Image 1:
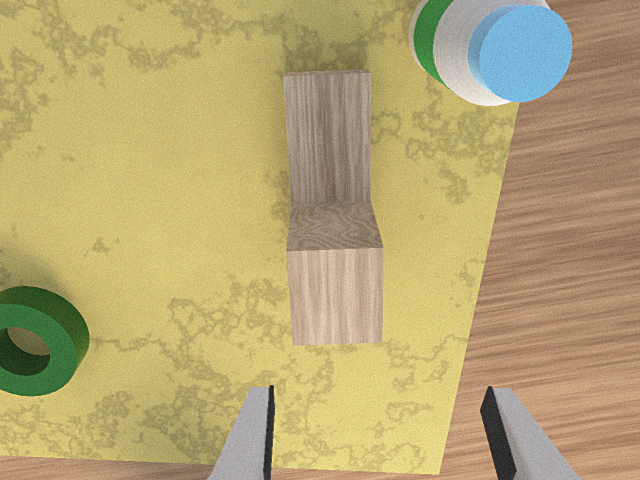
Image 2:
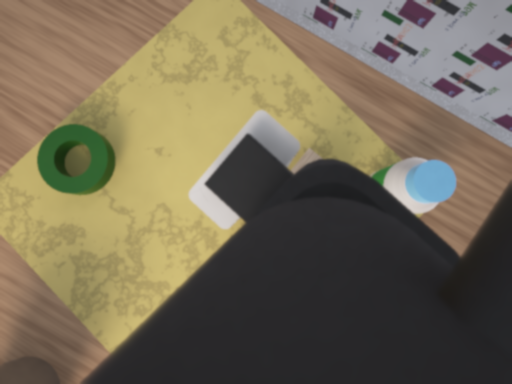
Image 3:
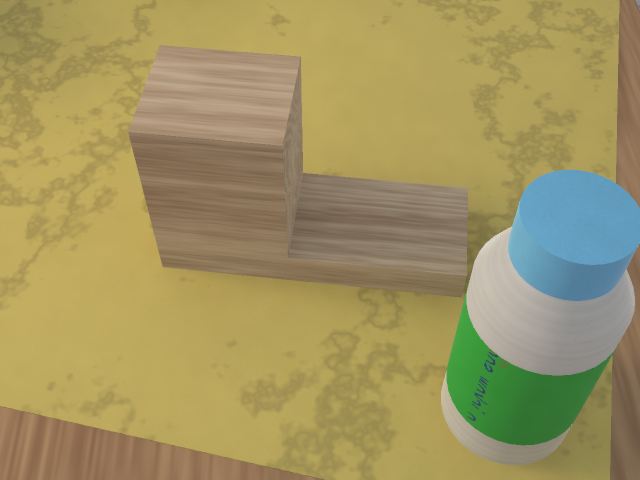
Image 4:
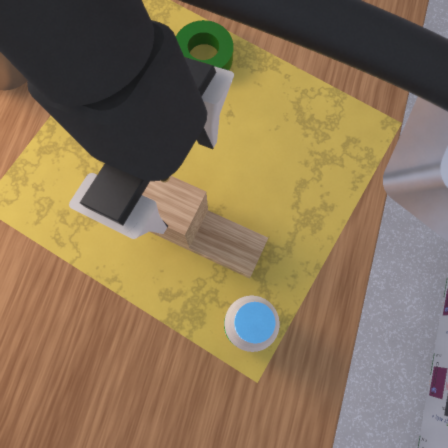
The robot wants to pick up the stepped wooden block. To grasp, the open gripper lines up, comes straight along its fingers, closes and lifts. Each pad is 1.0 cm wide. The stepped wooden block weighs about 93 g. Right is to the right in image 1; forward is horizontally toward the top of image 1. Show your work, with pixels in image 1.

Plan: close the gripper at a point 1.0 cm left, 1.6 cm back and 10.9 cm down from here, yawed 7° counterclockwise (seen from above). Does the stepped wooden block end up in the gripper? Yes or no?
Open fingertips: [269, 266] and [388, 254]
Their height above the table: 5.1 cm
Way in: clear.
The fingers overlap it by 1.9 cm from their tips.
Width at the pads: 3.9 cm
Once gripped, the pads press on it head-on.
Weight: about 93 g
Center of mass: [332, 236]
The pads can hold that.
Answer: Yes
